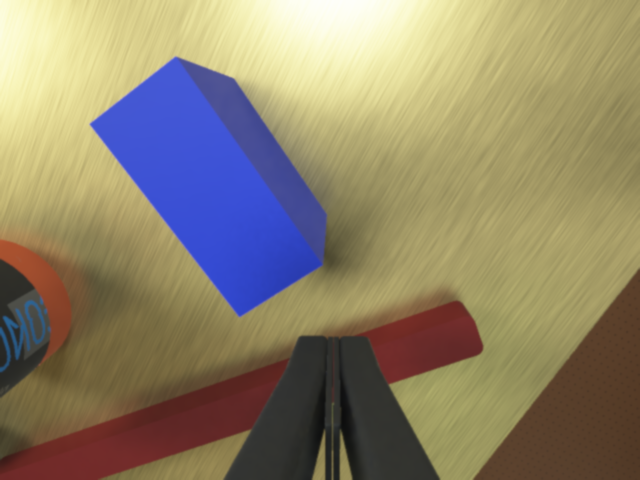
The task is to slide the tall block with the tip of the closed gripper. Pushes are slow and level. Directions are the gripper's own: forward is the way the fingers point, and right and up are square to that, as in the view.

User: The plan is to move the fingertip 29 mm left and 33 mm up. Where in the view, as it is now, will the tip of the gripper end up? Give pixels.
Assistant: [238, 268]

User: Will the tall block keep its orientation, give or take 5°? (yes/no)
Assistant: no

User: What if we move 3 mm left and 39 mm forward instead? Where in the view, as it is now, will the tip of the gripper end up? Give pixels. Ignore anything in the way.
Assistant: [327, 312]
